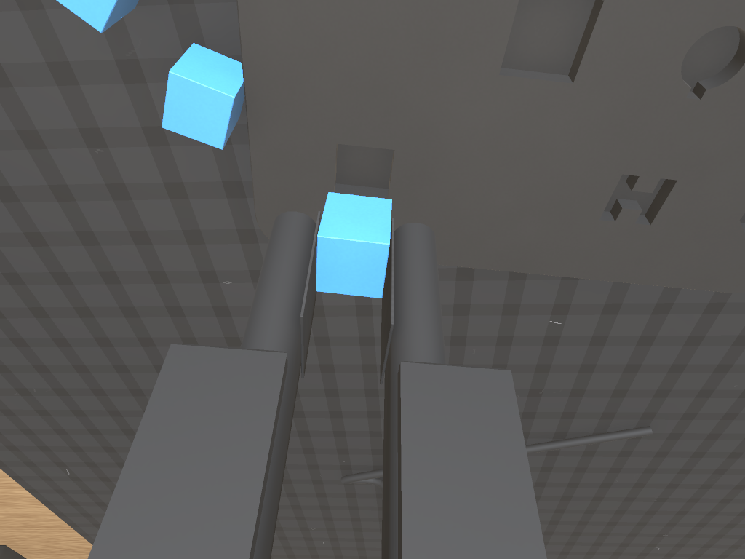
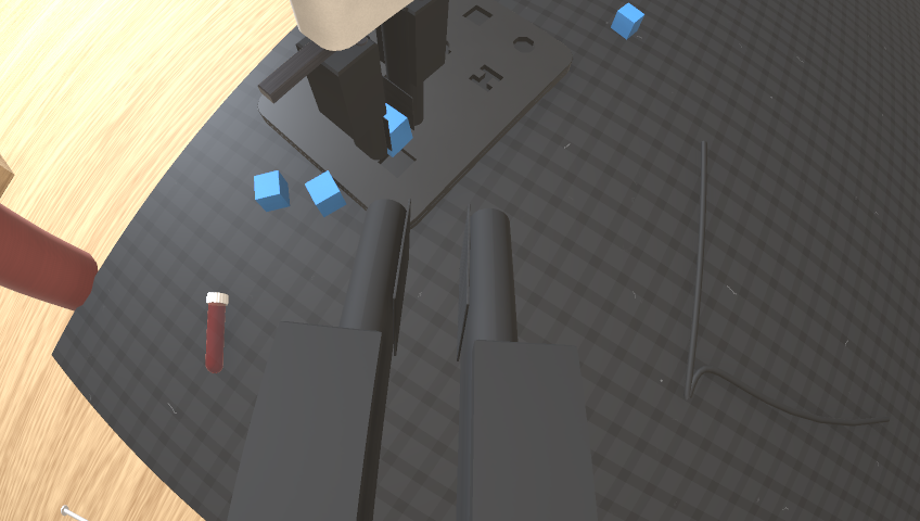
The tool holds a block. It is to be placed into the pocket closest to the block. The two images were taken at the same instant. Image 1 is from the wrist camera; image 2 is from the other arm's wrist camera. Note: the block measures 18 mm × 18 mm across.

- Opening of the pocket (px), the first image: [363, 172]
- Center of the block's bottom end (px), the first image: [357, 222]
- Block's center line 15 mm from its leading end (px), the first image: [353, 252]
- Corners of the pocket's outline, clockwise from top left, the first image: [336, 143], [394, 149], [388, 198], [334, 192]
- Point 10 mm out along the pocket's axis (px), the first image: [361, 188]
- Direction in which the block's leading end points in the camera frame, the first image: [0.05, -0.62, 0.78]
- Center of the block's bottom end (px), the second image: [392, 140]
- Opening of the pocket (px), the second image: [397, 160]
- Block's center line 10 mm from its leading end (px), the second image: [389, 131]
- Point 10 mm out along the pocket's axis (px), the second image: [395, 153]
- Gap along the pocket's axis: 27.7 mm
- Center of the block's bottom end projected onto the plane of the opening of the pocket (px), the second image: [396, 160]
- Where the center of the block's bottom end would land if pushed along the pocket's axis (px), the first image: [363, 172]
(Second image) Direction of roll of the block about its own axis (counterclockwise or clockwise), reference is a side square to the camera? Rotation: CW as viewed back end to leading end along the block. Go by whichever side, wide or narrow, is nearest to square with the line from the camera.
Counterclockwise
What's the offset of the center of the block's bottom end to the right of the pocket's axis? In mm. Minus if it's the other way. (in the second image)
-0.1
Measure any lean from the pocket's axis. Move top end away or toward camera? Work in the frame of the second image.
toward
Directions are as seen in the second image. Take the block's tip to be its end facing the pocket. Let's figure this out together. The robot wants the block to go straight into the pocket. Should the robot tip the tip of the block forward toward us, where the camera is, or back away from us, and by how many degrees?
Back away from us, 3 degrees.
